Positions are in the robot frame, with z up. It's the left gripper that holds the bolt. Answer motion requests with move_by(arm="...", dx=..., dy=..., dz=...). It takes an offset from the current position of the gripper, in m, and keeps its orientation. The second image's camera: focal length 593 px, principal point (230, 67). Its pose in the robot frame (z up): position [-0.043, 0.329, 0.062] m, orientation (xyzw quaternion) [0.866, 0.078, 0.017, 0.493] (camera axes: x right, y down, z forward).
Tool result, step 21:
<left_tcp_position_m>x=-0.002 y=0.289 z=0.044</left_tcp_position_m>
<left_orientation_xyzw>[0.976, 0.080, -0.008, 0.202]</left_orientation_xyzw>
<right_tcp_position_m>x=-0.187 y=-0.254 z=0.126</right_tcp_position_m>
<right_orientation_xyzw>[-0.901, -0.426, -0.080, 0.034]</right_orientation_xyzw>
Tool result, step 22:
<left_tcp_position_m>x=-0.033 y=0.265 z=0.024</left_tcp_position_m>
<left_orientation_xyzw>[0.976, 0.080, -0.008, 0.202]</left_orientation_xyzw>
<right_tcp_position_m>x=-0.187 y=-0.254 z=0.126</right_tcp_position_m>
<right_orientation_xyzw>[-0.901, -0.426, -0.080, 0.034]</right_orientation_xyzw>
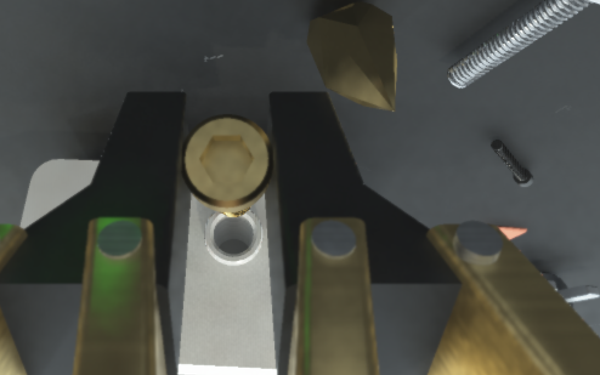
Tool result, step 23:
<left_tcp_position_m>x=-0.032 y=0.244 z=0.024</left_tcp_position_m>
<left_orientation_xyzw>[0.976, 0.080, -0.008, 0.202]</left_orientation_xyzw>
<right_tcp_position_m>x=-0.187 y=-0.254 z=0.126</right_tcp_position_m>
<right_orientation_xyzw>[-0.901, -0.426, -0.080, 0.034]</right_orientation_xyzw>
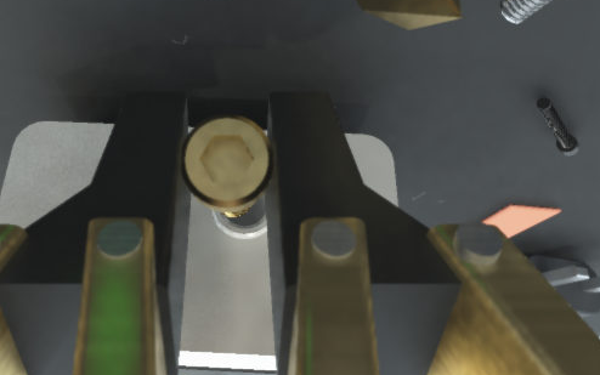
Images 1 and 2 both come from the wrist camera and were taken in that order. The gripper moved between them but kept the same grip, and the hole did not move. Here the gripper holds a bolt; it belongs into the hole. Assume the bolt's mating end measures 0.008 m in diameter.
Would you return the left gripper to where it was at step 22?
move_by(arm="left", dx=-0.001, dy=0.021, dz=0.000)

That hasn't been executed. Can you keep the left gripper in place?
move_by(arm="left", dx=0.000, dy=0.000, dz=0.000)
